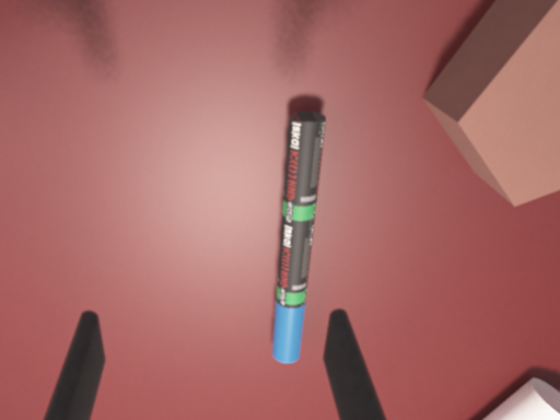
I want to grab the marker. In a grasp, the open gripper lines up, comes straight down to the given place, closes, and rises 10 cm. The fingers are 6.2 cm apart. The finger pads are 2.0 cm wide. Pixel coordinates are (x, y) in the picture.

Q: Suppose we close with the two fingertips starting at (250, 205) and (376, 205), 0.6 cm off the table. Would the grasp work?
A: Yes.
